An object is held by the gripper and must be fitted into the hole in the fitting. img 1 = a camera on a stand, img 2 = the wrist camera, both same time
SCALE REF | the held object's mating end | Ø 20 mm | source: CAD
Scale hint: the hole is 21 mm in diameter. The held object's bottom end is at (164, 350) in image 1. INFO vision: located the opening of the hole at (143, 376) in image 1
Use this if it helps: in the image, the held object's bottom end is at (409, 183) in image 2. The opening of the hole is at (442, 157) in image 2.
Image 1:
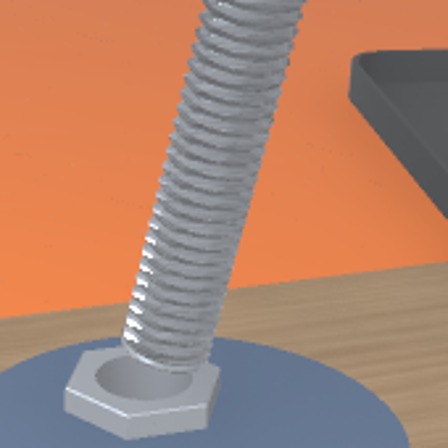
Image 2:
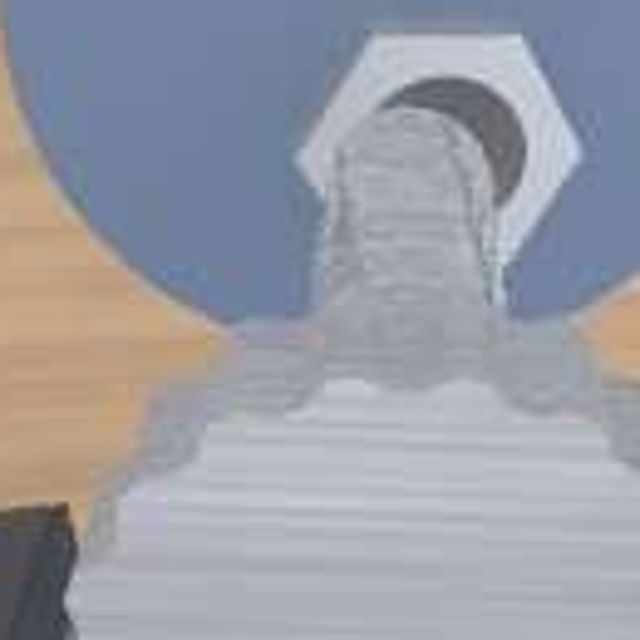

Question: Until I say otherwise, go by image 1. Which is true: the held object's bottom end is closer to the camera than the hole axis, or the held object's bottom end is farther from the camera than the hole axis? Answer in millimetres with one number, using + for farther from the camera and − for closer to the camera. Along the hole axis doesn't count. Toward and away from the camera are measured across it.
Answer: 2.6

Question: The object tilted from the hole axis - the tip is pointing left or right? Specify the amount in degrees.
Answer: 10.8 degrees left

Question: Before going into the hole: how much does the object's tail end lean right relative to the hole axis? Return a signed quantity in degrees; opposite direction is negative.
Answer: 10.8

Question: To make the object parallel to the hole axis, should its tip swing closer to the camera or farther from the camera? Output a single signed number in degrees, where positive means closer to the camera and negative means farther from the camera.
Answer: 1.3

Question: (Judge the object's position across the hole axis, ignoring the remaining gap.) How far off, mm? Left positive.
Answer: -4.1 mm

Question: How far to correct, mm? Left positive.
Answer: 4.1 mm
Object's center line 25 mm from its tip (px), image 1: (190, 247)
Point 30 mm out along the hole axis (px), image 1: (148, 249)
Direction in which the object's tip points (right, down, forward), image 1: [-0.22, 0.84, 0.50]
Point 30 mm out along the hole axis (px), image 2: (491, 264)
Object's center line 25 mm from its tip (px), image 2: (409, 257)
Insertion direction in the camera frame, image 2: [-0.26, -0.46, 0.85]
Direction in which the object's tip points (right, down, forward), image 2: [-0.10, -0.39, 0.92]
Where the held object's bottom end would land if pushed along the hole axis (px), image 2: (402, 166)
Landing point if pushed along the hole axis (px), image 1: (163, 371)

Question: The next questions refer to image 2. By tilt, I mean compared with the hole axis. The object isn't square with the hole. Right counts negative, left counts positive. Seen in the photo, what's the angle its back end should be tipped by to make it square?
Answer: -6.9°

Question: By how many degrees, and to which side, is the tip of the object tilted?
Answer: 6.9° to the right

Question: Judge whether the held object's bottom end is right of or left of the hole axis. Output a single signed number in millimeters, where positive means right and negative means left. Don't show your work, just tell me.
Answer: -4.8
